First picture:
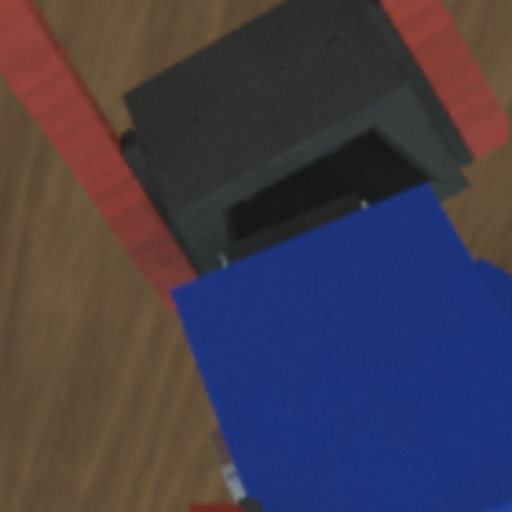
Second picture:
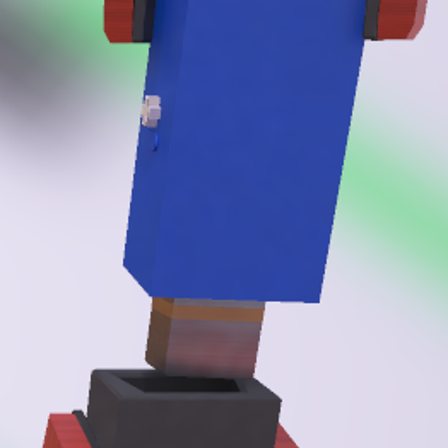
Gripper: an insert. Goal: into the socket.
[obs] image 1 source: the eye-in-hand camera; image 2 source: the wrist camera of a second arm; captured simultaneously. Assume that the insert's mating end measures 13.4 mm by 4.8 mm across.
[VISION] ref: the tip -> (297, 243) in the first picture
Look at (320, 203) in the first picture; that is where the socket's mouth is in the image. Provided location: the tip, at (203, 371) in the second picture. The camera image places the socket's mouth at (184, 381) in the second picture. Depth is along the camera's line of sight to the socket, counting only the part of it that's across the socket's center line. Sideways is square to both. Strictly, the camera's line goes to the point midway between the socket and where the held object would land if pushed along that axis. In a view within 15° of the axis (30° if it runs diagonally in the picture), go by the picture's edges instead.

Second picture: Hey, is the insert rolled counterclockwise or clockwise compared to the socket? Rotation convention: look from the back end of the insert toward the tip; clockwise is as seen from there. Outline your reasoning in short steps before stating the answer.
Across its tip, its midline runs from (152, 369) to (254, 374)
Matched to the socket, that would run from (154, 371) to (252, 371)
So it's rolled about 7° clockwise
Final answer: Clockwise

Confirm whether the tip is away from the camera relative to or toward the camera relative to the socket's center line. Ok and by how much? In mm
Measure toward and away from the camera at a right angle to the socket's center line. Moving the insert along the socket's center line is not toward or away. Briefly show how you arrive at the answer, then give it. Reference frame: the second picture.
The second picture: tip at (203, 371), socket at (184, 381)
The first picture: tip at (297, 243), socket at (320, 203)
Let g be the gap along the axis, d the offset away from the second picture's camera, and s the offset to the right in the second picture
s ≈ 2.0 mm
In the second picture it looks 1.6 mm out along the axis: 0.95 g + 0.32 d = 1.6
In the first picture it looks 2.0 mm out along the axis: 0.49 g + 0.82 d - 0.3 s = 2.0
Solving: g = 0.8 mm, d = 2.7 mm
Final answer: 2.7 mm away

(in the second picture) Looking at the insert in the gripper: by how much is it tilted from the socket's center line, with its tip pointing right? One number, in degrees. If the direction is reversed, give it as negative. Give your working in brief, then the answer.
Tip at (203, 371)
30 mm back along its center line: (236, 140)
If it were straight, that would be at (235, 140)
The difference has a component of 1.4 px right
At about 9.05 px/mm, that's 1.4 / 9.05 = 0.2 mm
Its back end leans asin(0.2 / 30) = 0° that way
Final answer: 0
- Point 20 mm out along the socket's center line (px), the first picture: (384, 327)
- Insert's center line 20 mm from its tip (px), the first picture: (357, 371)
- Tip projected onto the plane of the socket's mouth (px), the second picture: (202, 377)
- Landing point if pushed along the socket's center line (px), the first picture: (295, 239)
